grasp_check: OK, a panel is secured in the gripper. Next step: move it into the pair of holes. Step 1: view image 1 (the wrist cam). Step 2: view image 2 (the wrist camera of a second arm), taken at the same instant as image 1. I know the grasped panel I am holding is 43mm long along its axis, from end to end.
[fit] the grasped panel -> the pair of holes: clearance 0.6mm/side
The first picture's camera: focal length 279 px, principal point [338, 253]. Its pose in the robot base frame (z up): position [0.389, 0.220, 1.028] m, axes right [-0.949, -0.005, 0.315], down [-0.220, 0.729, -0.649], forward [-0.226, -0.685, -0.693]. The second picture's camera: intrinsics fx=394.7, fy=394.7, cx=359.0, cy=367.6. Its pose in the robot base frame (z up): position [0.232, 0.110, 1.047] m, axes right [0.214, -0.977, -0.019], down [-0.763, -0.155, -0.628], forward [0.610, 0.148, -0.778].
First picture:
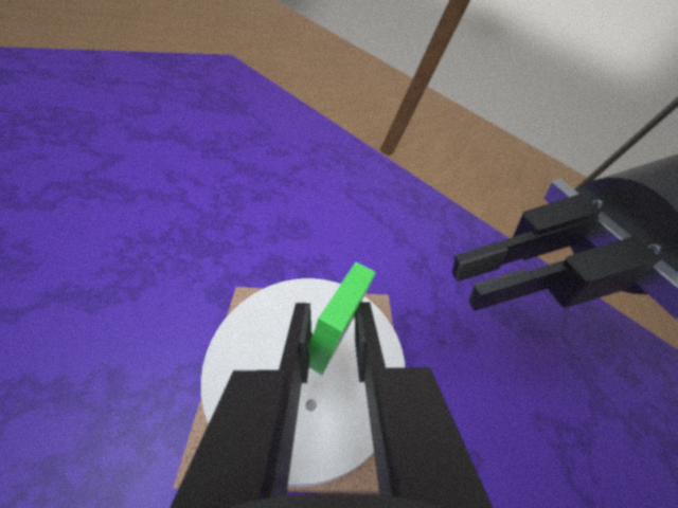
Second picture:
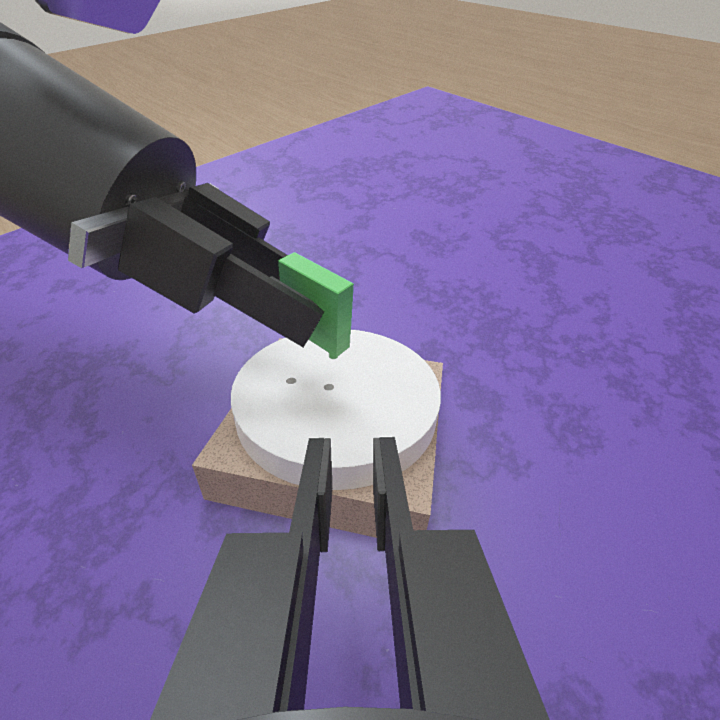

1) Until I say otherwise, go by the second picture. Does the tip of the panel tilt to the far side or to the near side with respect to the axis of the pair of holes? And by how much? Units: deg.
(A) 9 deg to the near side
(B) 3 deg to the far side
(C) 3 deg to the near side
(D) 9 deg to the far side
D

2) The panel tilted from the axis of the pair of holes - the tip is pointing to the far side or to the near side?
Far side

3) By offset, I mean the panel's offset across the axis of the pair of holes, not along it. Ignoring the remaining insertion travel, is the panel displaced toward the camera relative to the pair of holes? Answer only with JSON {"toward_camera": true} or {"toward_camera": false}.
{"toward_camera": true}

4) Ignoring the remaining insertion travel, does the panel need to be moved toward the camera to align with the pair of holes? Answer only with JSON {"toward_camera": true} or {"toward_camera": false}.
{"toward_camera": false}

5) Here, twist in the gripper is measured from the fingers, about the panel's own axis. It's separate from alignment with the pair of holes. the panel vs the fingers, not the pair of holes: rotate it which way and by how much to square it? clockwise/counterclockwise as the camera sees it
counterclockwise, 27°

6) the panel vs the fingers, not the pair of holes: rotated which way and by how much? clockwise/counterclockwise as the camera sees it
clockwise, 27°

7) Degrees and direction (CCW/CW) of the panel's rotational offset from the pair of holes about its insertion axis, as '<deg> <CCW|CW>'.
26 CW

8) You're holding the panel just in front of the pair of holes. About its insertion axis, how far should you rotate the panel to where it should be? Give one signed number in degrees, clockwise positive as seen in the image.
-26°
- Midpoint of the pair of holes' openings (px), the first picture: [312, 383]
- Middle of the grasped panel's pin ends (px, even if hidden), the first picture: [327, 346]
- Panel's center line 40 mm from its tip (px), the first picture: [348, 296]
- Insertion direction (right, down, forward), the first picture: [-0.08, 0.68, 0.73]
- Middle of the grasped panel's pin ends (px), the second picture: [316, 346]
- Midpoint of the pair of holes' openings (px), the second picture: [309, 383]
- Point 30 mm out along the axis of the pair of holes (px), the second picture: [307, 338]
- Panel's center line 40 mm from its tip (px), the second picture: [315, 276]
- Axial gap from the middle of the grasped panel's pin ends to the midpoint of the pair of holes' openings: 30.8 mm
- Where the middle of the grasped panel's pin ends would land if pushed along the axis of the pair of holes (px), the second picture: [318, 393]
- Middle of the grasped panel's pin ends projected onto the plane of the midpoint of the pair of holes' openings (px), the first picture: [324, 370]

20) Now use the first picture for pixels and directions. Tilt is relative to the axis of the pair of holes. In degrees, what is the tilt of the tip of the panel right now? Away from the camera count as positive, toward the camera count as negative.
-4°
